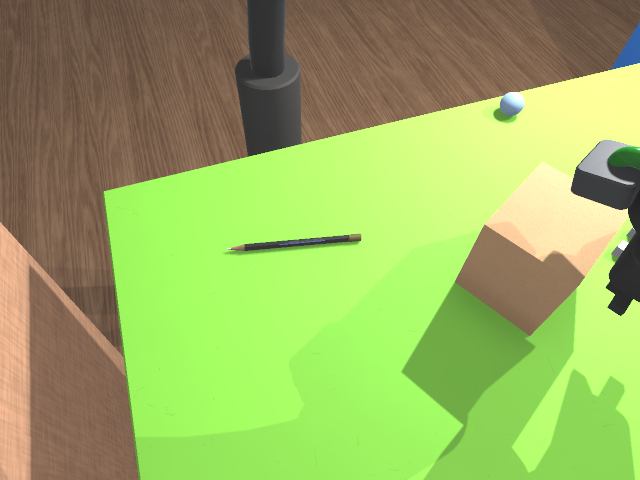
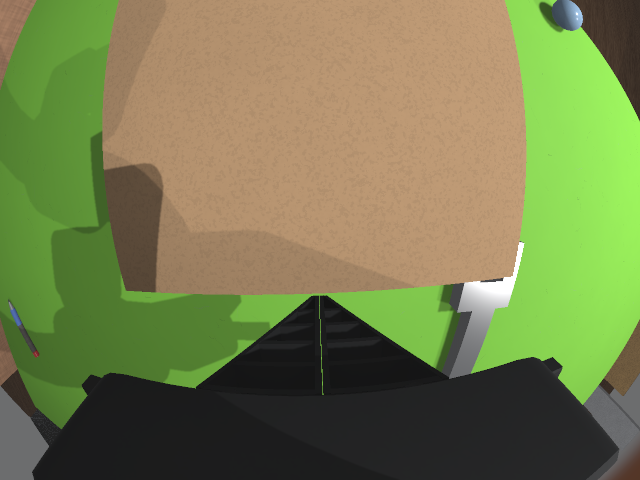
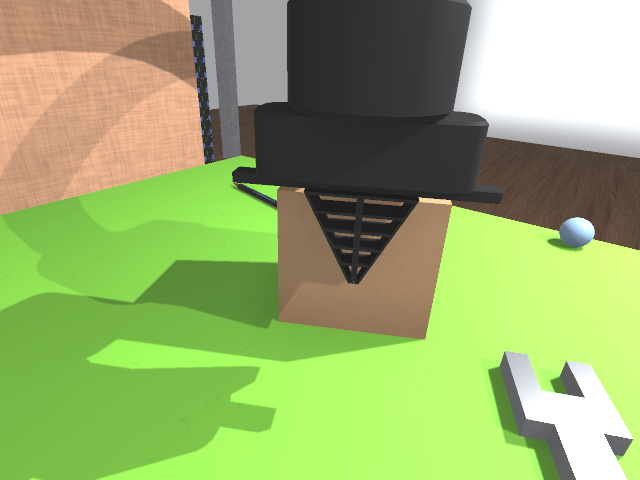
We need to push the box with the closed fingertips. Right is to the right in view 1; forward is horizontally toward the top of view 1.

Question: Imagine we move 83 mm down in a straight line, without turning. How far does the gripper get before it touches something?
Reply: About 49 mm
